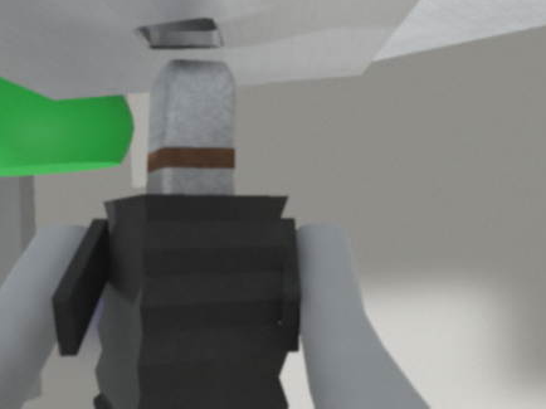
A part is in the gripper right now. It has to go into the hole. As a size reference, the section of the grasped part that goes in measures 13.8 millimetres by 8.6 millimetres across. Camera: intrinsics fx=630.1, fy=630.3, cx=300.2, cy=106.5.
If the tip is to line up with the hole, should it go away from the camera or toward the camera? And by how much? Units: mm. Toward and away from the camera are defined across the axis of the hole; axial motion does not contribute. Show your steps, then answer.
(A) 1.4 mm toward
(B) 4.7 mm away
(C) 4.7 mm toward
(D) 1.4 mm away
Tip at [190, 68], hole at [180, 36]
Gap along the axis ≈ 3.2 mm
Pushed straight in, it lands at [188, 45]
Its miss has a component of 9.0 px away from the camera
Scale that way ≈ 1.9 px/mm
Offset = 9.0 / 1.9 = 4.7 mm
So: C

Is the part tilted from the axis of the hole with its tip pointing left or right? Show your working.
Tip at [190, 68]
30 mm back along its center line: [183, 304]
If it were straight, that would be at [206, 301]
The difference has a component of 22.9 px left
At about 8.15 px/mm, that's 22.9 / 8.15 = 2.8 mm
Its rear end leans asin(2.8 / 30) = 5° that way, so its tip points right
So: right

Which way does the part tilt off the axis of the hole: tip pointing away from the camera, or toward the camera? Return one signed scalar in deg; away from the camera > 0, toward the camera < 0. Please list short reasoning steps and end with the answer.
If it were straight, the part would be seen about 78° from end-on
It's seen about 76° from end-on
Its rear end leans 78 - 76 = 2° toward the camera, so its tip points away from the camera
So: 2

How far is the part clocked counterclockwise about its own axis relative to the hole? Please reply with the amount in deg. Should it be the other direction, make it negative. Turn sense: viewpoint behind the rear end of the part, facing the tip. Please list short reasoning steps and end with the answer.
Across its tip, its midline runs from [164, 66] to [215, 71]
Matched to the hole, that would run from [163, 68] to [216, 68]
So it's rolled about 23° clockwise
So: -23
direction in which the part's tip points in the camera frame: [-0.01, -0.98, 0.18]
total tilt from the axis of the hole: 6°
